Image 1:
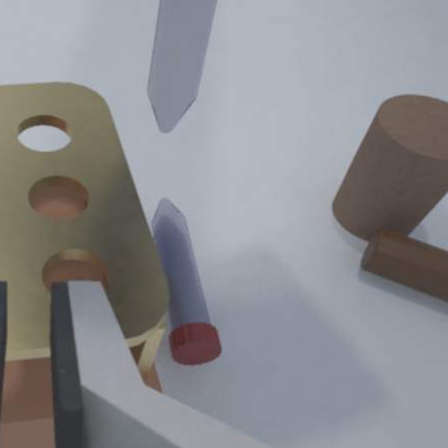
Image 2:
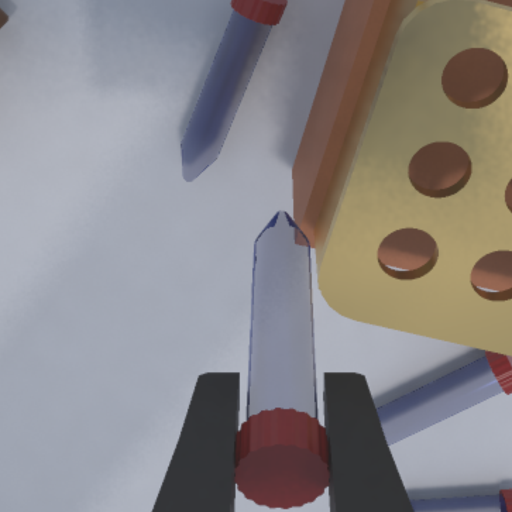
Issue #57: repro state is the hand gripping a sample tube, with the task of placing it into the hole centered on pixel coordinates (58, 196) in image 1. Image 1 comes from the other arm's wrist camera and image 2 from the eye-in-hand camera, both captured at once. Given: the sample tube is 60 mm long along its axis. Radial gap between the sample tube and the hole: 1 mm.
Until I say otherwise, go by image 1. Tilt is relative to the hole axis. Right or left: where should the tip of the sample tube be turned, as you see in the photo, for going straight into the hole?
left
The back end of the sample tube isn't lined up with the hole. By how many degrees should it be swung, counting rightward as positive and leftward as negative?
+3°
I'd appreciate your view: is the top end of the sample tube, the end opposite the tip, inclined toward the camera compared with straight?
No
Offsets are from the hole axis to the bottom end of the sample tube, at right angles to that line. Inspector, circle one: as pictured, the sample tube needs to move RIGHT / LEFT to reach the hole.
Left
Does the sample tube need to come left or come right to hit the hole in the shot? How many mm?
Left, 21 mm
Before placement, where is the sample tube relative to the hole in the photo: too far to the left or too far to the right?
It's too far to the right.
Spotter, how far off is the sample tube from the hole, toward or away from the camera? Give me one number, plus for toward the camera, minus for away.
-27 mm
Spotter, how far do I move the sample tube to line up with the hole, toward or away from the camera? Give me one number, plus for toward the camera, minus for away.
+27 mm
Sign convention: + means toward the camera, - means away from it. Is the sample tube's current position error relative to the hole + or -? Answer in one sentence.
The error is -.
